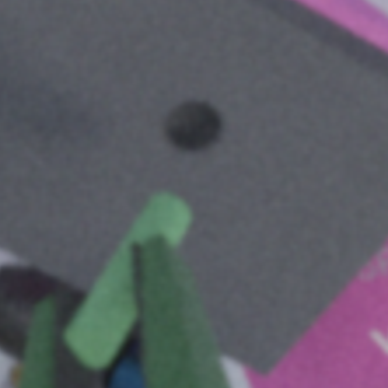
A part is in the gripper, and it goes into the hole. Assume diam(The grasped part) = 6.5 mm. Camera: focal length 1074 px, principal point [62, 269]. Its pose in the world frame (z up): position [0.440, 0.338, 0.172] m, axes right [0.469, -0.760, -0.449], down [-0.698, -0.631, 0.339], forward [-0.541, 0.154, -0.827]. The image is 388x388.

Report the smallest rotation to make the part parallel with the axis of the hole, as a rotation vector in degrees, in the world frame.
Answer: [14, 15, 7]
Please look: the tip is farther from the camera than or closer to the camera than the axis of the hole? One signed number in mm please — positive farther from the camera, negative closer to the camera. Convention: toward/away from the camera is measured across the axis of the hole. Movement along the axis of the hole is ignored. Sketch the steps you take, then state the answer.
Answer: Tip at [168, 212], hole at [192, 127]
Gap along the axis ≈ 18.5 mm
Pushed straight in, it lands at [168, 148]
Its miss has a component of 20.5 px farther from the camera
Scale that way ≈ 5.71 px/mm
Offset = 20.5 / 5.71 = 3.6 mm
Answer: 3.6
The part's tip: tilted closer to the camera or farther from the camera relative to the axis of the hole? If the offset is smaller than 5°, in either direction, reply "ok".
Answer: Closer
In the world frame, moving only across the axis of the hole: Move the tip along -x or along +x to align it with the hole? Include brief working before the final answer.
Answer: Move right ≈ 3.7 mm, along [0.54, -0.76, -0.36]
Move farther from the camera ≈ -3.6 mm, along [-0.84, -0.49, -0.23]
x: 3.7 × 0.54 + -3.6 × -0.84 = 5.0 mm
Answer: +x
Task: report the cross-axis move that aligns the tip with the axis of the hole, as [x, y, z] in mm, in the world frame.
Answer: [5.0, -1.1, -0.5]
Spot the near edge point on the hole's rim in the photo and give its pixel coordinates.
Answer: [191, 102]
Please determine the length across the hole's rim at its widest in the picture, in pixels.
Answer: 57
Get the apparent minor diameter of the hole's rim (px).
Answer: 50
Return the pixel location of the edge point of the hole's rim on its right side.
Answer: [220, 126]
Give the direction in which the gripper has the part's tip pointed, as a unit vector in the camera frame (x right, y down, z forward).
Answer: [0.42, -0.63, 0.65]
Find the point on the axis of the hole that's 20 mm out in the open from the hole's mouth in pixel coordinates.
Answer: [195, 195]
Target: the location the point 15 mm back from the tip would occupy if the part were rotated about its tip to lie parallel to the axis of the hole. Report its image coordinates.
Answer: [168, 273]
